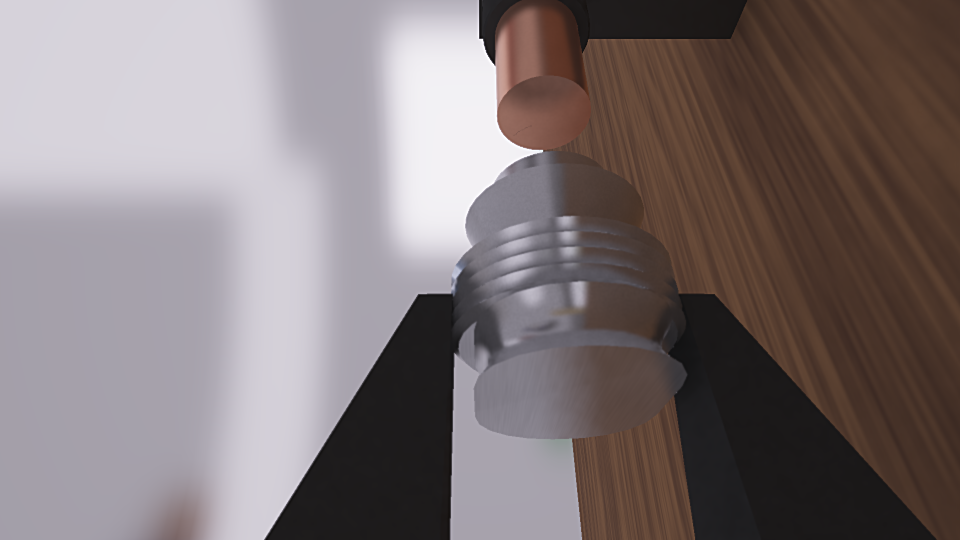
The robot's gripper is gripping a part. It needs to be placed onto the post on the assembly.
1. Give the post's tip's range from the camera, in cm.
14.5 cm
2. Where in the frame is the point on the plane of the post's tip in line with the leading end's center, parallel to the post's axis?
[543, 126]
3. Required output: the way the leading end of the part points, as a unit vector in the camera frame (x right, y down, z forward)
[-0.01, -0.84, 0.55]
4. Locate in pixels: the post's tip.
[543, 115]
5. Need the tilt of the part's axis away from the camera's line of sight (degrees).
49.1°
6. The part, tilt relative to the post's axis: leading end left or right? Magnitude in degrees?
Left, 0.5°
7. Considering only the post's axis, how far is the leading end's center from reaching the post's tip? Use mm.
24.0 mm
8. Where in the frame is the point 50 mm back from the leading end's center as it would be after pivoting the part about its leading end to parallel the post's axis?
[567, 389]
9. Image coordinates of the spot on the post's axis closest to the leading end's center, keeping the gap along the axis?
[549, 183]
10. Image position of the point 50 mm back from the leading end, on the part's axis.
[570, 389]
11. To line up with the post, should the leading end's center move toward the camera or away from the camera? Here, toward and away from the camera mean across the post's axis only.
Toward
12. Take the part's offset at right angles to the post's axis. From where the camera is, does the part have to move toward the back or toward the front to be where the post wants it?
front
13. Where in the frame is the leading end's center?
[549, 193]
